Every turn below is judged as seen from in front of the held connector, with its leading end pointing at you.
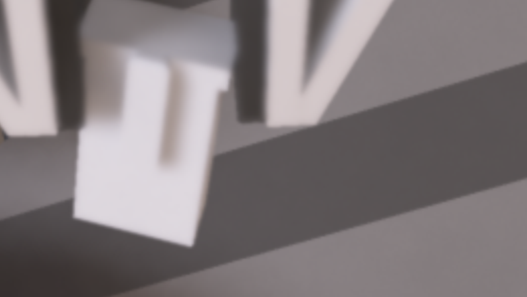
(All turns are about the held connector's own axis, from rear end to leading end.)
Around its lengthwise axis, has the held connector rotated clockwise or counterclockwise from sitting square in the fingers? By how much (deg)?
Counterclockwise, 15°
